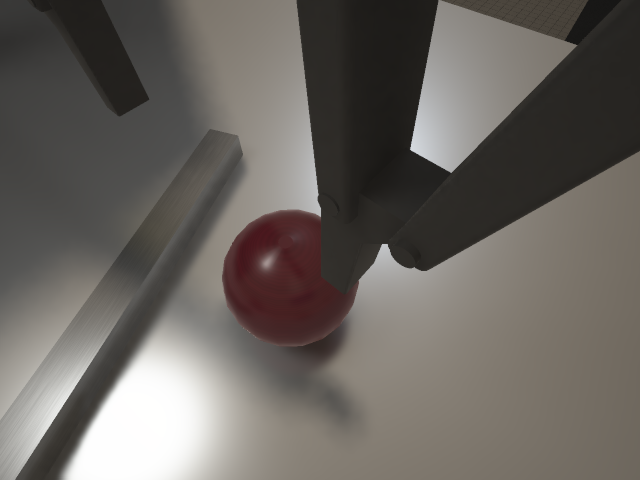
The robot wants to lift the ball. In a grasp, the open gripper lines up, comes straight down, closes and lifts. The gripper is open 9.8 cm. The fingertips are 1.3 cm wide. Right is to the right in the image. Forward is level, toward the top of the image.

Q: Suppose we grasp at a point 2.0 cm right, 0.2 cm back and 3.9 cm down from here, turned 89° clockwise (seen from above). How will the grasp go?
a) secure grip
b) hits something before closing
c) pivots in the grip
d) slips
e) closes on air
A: d
